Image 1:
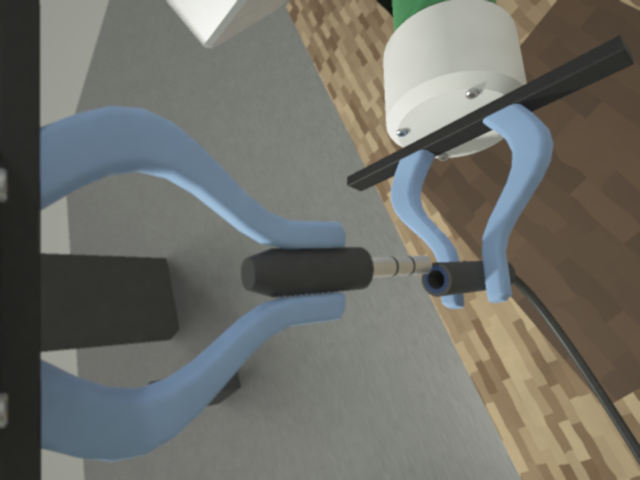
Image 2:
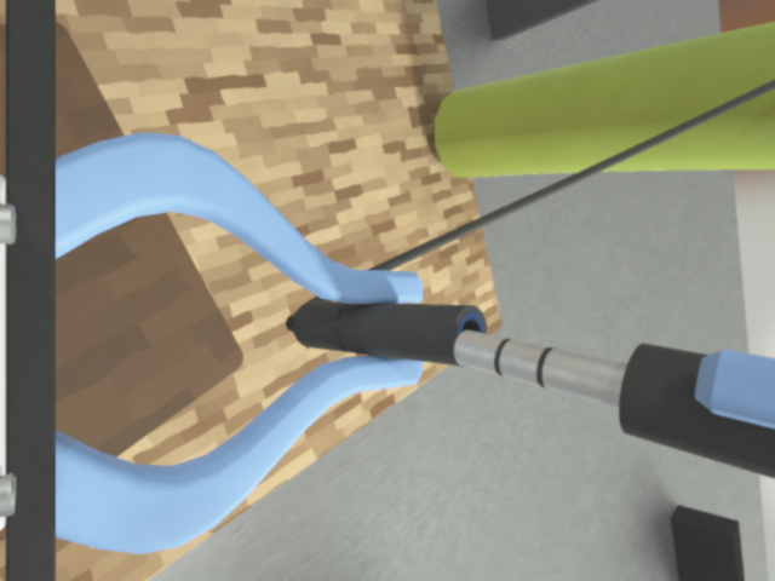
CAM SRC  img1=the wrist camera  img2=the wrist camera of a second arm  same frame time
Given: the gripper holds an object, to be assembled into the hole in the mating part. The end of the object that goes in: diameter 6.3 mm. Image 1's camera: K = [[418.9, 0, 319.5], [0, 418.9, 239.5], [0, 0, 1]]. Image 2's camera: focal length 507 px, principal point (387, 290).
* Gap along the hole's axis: 1.5 mm
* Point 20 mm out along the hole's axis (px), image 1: (399, 282)
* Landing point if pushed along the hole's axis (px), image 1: (429, 264)
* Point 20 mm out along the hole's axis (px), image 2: (574, 343)
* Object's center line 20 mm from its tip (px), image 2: (567, 372)
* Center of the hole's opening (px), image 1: (436, 279)
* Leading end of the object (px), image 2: (460, 346)
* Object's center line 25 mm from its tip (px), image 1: (371, 267)
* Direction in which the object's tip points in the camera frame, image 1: [0.82, 0.00, 0.57]

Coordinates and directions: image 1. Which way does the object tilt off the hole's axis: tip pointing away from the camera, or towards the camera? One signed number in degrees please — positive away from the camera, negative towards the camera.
-7
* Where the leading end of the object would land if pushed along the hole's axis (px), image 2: (454, 345)

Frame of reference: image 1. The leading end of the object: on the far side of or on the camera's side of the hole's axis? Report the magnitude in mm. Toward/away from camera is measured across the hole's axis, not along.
2.2 mm to the far side

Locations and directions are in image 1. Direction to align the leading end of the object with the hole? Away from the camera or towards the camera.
Towards

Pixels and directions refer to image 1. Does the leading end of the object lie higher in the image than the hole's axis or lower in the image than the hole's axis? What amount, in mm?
5.2 mm higher

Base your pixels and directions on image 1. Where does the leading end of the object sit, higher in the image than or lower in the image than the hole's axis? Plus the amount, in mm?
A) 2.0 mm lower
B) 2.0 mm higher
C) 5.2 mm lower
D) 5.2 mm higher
D
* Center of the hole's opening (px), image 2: (471, 336)
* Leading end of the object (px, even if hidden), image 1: (426, 264)
